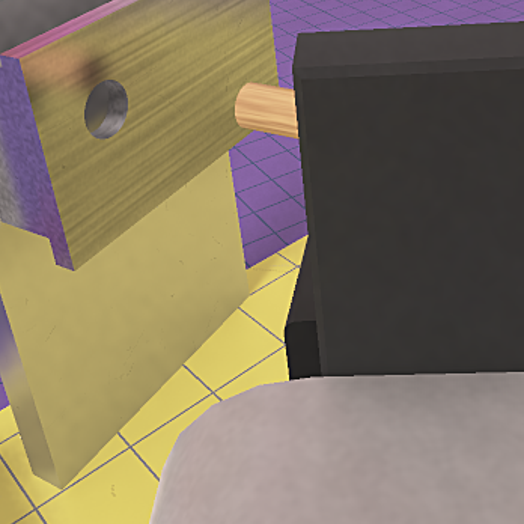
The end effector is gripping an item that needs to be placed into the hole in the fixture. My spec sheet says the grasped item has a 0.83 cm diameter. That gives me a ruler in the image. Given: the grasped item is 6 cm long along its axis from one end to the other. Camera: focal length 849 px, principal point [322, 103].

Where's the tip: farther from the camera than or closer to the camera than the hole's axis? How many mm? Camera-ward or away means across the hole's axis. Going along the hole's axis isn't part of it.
farther, 14.5 mm
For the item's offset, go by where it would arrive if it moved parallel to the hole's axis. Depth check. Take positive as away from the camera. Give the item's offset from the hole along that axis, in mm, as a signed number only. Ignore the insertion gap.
+14.5
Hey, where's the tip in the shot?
[248, 105]
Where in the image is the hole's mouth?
[106, 109]
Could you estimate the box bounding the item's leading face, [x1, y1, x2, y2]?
[234, 82, 262, 128]
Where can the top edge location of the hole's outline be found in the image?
[113, 80]
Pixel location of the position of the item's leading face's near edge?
[235, 102]
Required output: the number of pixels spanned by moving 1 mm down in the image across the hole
5.7
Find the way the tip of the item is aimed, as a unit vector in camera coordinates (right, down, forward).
[-0.86, -0.15, 0.49]
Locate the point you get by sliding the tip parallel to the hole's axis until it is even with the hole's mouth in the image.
[166, 88]
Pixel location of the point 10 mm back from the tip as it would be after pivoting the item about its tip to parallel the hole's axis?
[295, 115]
